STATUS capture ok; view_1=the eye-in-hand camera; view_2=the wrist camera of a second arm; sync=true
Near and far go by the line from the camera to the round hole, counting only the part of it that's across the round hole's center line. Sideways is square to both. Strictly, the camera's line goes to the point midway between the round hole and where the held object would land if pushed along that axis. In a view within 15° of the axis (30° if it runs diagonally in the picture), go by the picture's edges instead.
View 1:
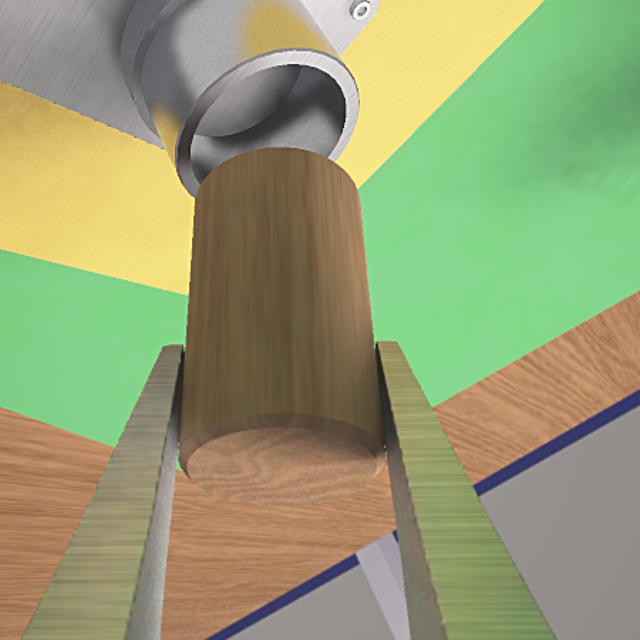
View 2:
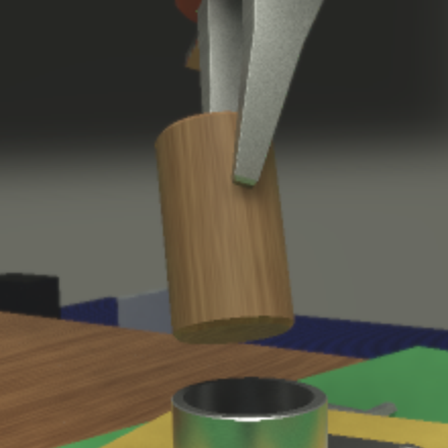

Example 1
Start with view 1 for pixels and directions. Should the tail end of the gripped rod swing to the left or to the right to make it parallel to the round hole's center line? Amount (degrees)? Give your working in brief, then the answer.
Tip at (276, 206)
50 mm back along its center line: (280, 449)
If it were straight, that would be at (399, 433)
The difference has a component of 108.3 px to the left
At about 6.58 px/mm, that's 108.3 / 6.58 = 16.5 mm
Its tail end leans asin(16.5 / 50) = 19° that way, so its tip points to the right
Answer: Right, 19°
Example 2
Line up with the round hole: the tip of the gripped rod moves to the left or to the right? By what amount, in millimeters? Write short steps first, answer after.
Tip at (276, 206), round hole at (269, 139)
Gap along the axis ≈ 15.0 mm
Pushed straight in, it lands at (248, 153)
Its miss has a component of 25.7 px to the left
Scale that way ≈ 5.19 px/mm
Offset = 25.7 / 5.19 = 5.0 mm
Answer: Right, 5.0 mm
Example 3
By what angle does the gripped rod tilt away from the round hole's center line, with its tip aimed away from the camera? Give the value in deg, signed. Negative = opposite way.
10
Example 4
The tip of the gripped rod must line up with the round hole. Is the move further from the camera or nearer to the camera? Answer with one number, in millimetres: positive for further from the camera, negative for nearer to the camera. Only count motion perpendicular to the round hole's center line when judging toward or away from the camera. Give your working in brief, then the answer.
View 1: tip at (276, 206), round hole at (269, 139)
View 2: tip at (233, 334), round hole at (248, 395)
Let g be the gap along the axis, d the offset away from view 1's camera, and s the offset to the right in view 1
s ≈ -4.9 mm
In view 1 it looks 11.0 mm out along the axis: 0.73 g + 0.68 d + 0.02 s = 11.0
In view 2 it looks 15.4 mm out along the axis: 0.96 g - 0.17 d - 0.21 s = 15.4
Solving: g = 15.0 mm, d = 0.2 mm
Answer: -0.2
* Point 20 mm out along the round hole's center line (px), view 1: (310, 210)
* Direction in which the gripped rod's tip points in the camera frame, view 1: [0.01, -0.85, 0.53]
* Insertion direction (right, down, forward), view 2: [0.04, 0.98, 0.18]
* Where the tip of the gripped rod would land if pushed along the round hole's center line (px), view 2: (235, 392)
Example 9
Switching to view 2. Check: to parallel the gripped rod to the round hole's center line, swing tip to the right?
No
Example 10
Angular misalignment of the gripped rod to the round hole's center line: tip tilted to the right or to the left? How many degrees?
Right, 5°
